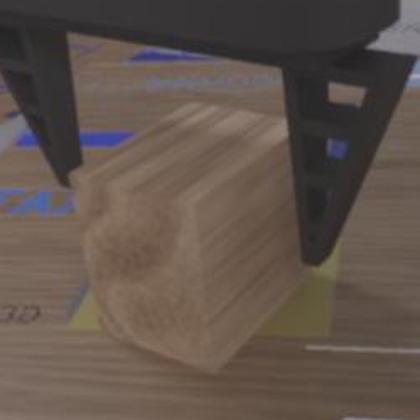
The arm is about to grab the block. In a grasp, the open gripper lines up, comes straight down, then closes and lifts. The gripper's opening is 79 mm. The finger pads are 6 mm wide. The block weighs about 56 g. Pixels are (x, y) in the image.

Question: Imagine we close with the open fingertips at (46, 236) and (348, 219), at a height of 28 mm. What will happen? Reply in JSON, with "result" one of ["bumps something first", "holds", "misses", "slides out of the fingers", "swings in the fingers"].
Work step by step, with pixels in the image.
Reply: Way in: clear.
The fingers overlap it by 20 mm from their tips.
Width at the pads: 47 mm
Once gripped, the pads press on it about 25° from head-on.
Weight: about 56 g
Center of mass: (202, 227), 7 mm horizontally from the middle of where it's gripped
The pads can hold that.
Answer: {"result": "holds"}
